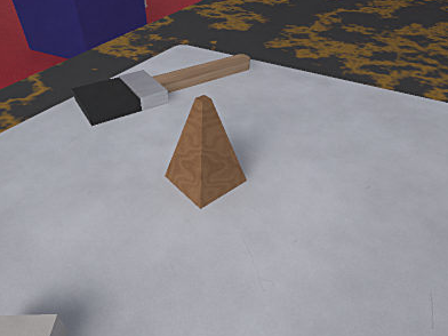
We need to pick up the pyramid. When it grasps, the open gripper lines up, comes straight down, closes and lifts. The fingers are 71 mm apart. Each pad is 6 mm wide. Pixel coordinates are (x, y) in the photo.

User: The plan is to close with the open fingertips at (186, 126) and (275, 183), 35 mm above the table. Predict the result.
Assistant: It's held firmly, and lifts cleanly.
